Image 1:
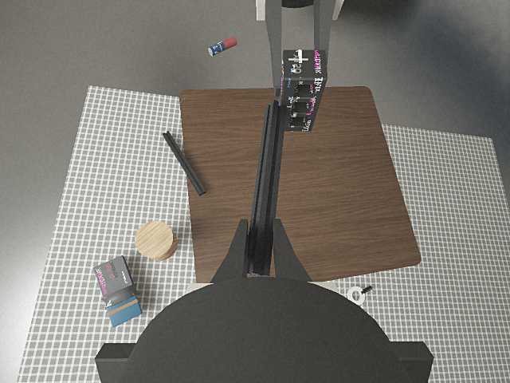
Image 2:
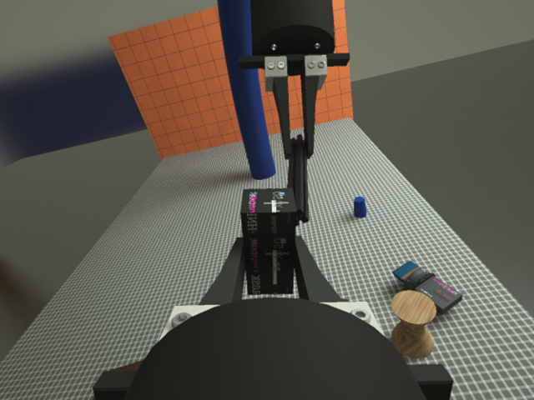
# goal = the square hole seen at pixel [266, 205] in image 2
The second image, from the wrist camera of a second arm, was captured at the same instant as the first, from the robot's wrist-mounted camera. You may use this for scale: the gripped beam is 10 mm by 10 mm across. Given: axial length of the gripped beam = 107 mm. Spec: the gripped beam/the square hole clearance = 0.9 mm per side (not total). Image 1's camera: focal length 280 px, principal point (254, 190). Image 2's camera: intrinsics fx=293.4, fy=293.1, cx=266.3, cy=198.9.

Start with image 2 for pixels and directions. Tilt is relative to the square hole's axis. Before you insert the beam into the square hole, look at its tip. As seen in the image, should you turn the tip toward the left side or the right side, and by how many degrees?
The right side, 6 degrees
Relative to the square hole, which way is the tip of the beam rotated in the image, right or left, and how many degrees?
Left, 6 degrees
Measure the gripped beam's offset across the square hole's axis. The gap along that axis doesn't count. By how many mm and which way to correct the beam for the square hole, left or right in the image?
16 mm left
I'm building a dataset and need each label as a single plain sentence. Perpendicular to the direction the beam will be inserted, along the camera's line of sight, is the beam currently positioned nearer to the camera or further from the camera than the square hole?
It is positioned further from the camera.
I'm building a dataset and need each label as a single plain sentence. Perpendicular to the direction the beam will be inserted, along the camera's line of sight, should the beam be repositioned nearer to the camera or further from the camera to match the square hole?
It should be repositioned nearer to the camera.
